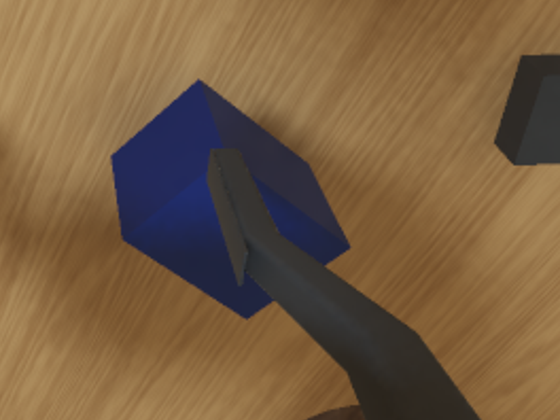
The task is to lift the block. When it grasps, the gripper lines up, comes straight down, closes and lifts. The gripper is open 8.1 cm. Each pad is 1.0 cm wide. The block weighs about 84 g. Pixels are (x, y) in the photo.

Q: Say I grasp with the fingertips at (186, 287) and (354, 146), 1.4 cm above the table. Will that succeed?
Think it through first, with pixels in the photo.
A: Way in: clear.
The fingers overlap it by 2.5 cm from their tips.
Width at the pads: 4.3 cm
Once gripped, the pads press on it head-on.
Weight: about 84 g
Center of mass: (222, 198), 2.5 cm horizontally from the middle of where it's gripped
The pads can hold that.
Answer: Yes
